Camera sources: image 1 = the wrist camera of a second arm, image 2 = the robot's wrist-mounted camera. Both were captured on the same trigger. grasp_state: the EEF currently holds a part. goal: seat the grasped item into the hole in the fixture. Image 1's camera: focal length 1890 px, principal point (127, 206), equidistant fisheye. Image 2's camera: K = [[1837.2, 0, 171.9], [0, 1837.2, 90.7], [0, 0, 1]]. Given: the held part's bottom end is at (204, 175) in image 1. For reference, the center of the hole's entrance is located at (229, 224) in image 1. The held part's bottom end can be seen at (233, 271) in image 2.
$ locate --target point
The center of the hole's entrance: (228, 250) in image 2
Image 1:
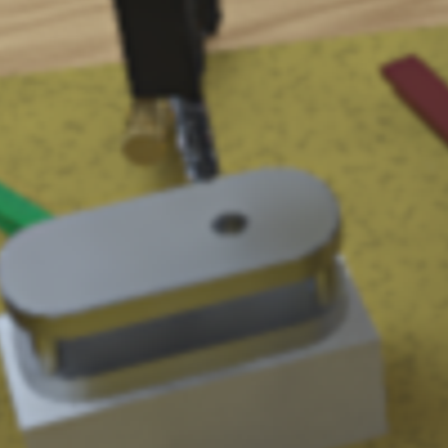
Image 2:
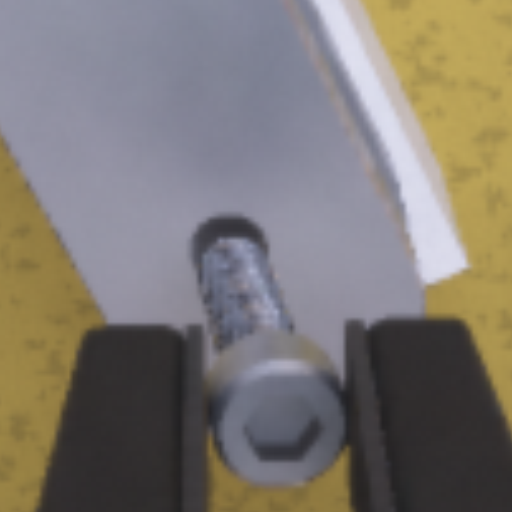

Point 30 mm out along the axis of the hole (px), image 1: (210, 82)
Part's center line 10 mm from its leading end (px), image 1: (194, 125)
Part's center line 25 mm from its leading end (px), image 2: (277, 412)
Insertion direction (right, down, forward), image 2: [0.02, -0.37, 0.93]
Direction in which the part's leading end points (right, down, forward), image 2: [-0.08, -0.28, 0.96]
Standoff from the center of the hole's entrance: 0.0103 m
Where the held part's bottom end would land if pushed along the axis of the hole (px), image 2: (231, 215)
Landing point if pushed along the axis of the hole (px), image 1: (211, 222)
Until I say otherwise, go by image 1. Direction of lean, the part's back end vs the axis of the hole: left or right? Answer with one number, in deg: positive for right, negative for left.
-4
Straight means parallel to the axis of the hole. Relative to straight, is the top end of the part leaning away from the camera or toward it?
It leans 7 degrees away from the camera.
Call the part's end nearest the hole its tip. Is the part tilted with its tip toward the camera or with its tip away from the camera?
It's tilted 7° with its tip toward the camera.
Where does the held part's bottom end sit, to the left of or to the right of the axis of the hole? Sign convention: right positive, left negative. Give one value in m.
-0.0031
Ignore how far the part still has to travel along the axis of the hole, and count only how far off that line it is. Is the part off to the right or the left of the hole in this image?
The left
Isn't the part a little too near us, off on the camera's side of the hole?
No
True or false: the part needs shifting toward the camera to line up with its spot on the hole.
True
